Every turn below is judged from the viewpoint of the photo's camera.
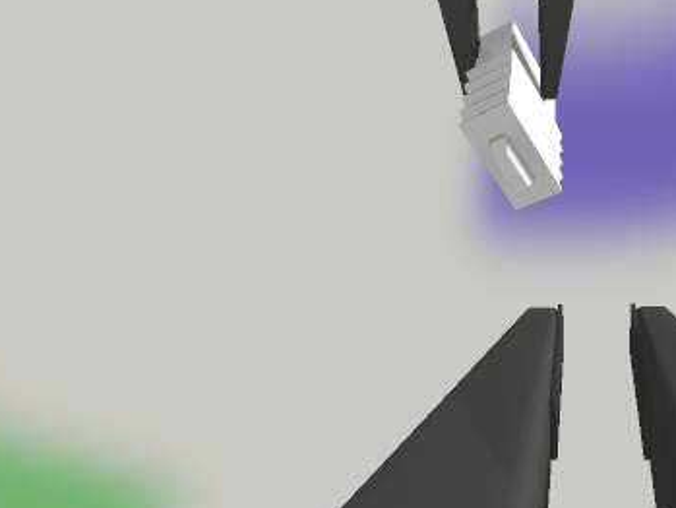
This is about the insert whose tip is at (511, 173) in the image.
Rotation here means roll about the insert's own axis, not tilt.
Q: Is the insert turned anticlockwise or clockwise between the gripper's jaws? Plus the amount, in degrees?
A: Anticlockwise, 25°
